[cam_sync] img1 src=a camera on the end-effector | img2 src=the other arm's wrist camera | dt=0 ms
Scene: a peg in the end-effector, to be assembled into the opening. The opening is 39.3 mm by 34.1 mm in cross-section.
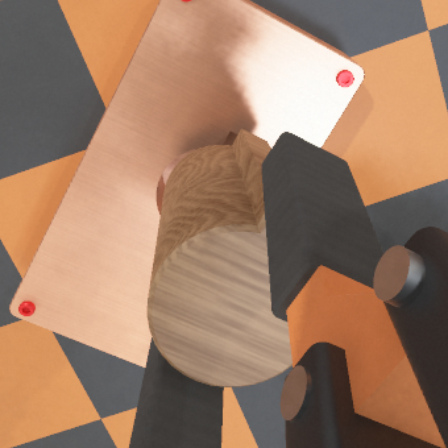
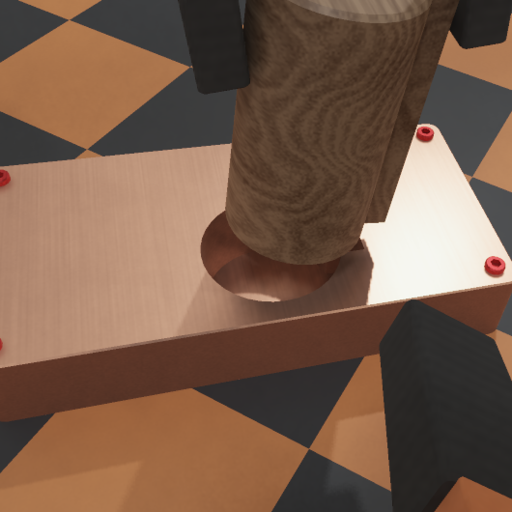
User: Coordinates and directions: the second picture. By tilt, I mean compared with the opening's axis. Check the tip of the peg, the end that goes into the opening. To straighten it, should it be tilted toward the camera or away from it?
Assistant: Away from it
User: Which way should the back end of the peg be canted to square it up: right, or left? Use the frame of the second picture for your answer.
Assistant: It should be canted left.
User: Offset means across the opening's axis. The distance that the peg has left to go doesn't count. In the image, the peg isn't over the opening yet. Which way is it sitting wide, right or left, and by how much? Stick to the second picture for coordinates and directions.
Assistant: Right, 5.3 mm
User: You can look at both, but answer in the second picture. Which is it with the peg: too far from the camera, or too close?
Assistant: Too far from the camera, 1.1 mm.
